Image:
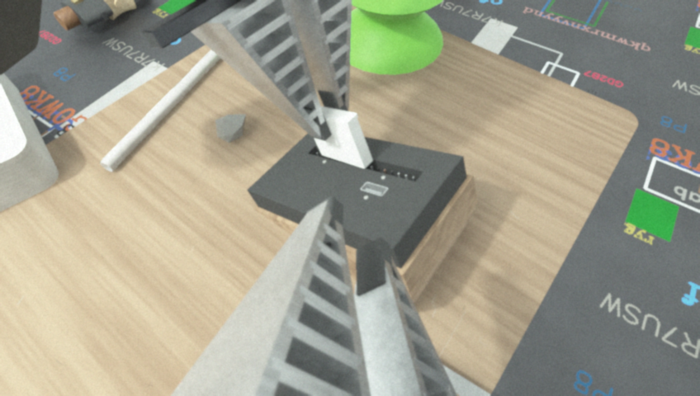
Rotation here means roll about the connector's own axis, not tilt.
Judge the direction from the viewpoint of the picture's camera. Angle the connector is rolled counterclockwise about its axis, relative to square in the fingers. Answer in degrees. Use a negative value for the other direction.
0
